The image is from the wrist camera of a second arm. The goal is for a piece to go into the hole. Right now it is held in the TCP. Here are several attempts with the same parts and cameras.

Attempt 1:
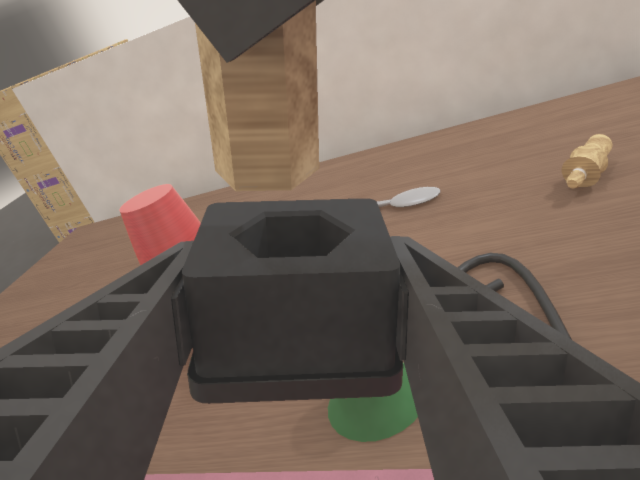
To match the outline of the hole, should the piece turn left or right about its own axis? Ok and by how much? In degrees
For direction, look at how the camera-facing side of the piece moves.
2.2 deg right

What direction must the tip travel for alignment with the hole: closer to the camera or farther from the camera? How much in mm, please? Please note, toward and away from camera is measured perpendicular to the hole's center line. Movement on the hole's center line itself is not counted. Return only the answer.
1.9 mm closer

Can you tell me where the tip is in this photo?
(267, 169)

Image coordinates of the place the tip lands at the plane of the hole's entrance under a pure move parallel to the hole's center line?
(270, 228)

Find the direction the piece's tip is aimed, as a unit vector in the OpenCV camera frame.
[0.02, 0.84, 0.54]

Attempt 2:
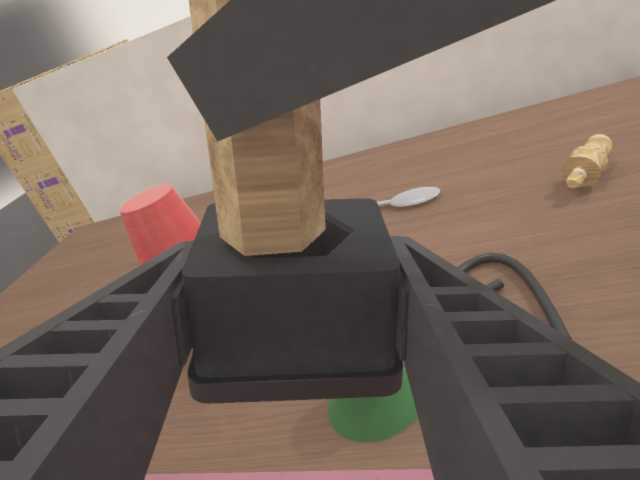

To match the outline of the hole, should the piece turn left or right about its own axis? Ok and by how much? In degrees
2.5 deg left

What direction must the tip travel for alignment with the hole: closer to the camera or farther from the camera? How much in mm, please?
3.9 mm farther

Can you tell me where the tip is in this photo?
(273, 233)

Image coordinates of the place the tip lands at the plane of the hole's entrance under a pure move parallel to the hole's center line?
(273, 242)

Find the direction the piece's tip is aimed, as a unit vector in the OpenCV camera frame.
[0.04, 0.90, 0.43]

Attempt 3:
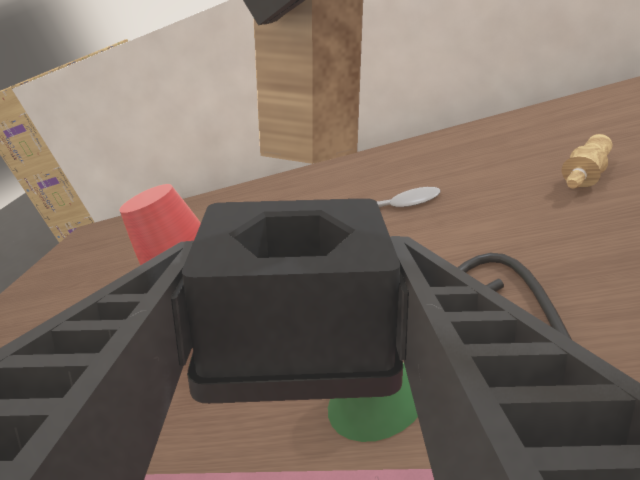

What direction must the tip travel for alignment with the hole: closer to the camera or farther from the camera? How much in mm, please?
0.5 mm closer

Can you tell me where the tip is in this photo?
(306, 145)

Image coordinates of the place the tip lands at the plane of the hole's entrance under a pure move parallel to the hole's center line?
(308, 230)

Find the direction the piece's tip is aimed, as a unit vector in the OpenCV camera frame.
[-0.01, 0.88, 0.47]

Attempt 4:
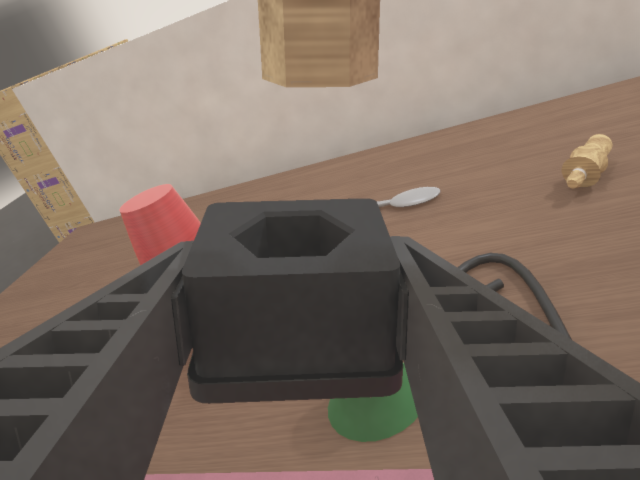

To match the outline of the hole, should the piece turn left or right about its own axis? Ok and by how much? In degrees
4.6 deg right

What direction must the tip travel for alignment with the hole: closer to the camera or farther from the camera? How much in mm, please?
1.3 mm farther

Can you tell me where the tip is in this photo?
(319, 78)

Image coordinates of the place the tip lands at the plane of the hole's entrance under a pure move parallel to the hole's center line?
(322, 234)

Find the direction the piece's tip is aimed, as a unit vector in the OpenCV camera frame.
[0.01, 0.90, 0.43]

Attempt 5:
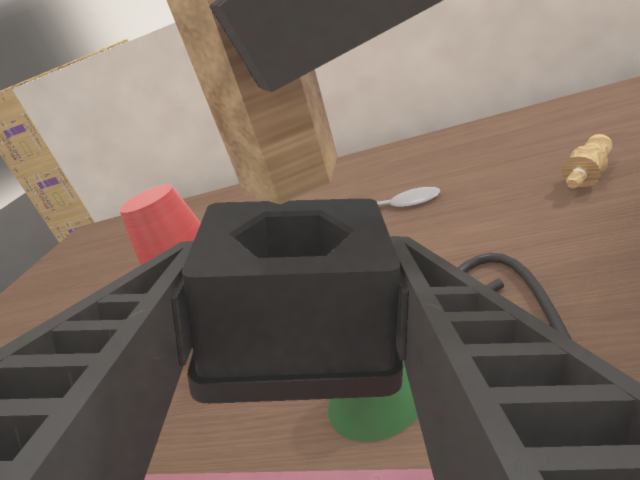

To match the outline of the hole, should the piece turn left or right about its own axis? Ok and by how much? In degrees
16.4 deg left

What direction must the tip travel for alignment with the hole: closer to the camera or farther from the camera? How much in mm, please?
3.2 mm closer

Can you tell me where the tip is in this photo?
(291, 174)

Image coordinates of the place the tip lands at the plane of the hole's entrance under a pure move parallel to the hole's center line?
(293, 224)

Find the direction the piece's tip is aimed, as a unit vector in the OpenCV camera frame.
[0.25, 0.77, 0.59]
